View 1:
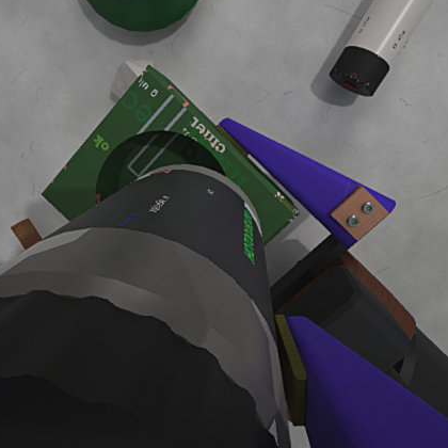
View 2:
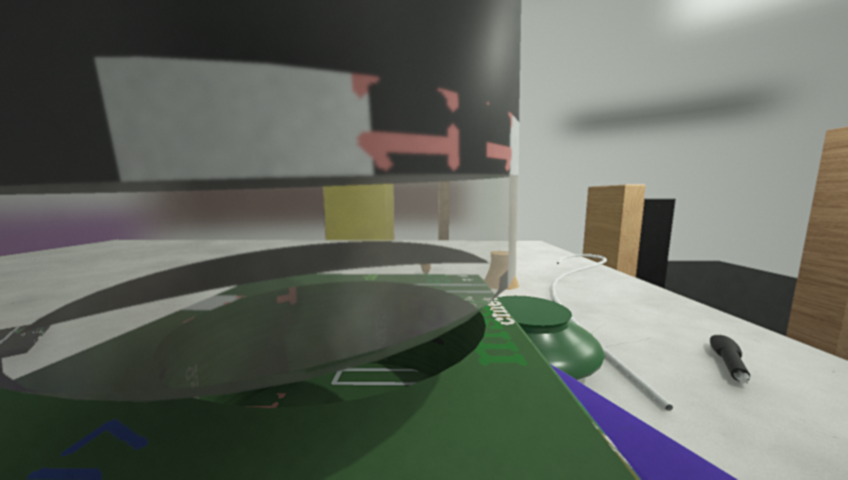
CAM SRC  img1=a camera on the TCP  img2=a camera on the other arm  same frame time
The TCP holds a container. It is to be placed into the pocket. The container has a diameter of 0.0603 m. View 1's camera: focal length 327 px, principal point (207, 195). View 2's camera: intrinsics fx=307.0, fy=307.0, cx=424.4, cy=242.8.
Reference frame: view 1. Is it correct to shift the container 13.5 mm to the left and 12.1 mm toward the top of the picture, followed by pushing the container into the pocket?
No. Swing the container's tail end 4° toward the top of the picture, pivoting on its leading end. Then make that move, and guide it straight in.
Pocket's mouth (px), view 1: (161, 201)
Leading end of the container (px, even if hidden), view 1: (186, 237)
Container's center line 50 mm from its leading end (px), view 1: (152, 310)
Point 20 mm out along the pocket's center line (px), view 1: (147, 211)
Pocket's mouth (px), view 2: (341, 315)
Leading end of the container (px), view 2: (310, 274)
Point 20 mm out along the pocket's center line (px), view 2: (338, 222)
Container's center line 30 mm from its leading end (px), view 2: (286, 59)
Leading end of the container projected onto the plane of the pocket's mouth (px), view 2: (313, 355)
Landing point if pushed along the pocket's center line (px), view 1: (191, 228)

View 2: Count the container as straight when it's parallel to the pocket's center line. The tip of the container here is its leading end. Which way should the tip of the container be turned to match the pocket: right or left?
Left

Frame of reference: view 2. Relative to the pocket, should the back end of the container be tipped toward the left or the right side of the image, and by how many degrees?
Toward the right side, 3 degrees

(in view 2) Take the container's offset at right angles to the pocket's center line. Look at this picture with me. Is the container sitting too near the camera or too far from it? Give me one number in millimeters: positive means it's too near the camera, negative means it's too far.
+17.4 mm

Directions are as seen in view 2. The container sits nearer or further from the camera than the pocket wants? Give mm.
Nearer, 17.4 mm.
